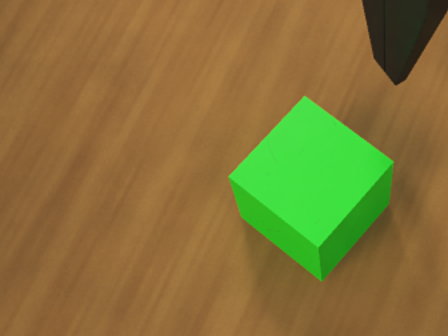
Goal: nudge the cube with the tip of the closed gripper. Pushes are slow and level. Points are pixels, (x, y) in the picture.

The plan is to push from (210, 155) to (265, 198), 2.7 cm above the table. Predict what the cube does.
It slides, and turns counterclockwise by about 30° (seen from above).

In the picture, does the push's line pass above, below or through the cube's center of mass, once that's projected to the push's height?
Below it

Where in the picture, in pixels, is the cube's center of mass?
(313, 191)

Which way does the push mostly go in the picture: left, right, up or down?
right
